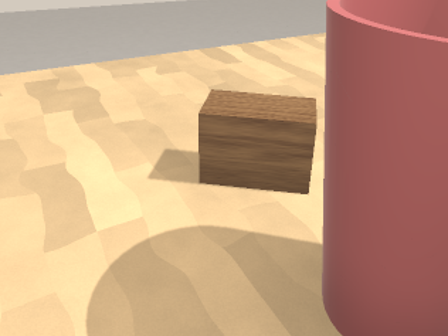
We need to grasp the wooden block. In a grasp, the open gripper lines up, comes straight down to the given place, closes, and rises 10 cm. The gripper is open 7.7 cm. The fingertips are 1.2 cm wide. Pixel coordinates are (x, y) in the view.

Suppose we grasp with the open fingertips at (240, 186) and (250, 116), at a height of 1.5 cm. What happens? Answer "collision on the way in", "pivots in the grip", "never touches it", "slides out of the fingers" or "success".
success
